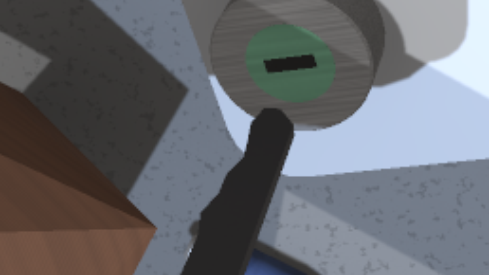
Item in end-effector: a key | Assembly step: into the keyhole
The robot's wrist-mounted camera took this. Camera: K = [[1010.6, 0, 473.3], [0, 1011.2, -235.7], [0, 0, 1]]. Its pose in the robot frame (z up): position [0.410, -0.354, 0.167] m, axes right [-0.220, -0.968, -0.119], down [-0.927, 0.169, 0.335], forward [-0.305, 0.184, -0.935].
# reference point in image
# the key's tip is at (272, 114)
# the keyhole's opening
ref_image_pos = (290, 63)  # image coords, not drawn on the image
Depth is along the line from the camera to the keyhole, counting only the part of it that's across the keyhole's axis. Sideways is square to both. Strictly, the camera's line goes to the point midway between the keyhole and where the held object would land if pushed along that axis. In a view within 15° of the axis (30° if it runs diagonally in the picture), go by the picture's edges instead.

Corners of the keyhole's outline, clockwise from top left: (262, 60), (313, 53), (317, 67), (267, 73)
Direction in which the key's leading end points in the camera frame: [0.08, -0.33, 0.94]
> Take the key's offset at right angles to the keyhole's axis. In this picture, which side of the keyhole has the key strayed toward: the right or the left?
It has strayed toward the right.
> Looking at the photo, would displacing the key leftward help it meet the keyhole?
Yes
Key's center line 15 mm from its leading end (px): (239, 195)
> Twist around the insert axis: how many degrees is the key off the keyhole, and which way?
12.7°, clockwise
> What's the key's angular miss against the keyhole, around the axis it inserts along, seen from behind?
12.7 degrees clockwise
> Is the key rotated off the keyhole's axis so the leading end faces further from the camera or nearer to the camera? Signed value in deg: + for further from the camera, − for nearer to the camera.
+1.4
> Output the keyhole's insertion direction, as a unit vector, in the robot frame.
[0.00, 0.00, -1.00]
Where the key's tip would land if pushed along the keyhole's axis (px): (295, 64)
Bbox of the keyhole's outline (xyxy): [262, 53, 317, 73]
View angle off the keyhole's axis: 39.7°
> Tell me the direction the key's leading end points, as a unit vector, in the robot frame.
[0.00, 0.04, -1.00]
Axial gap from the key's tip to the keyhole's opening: 1.08 cm
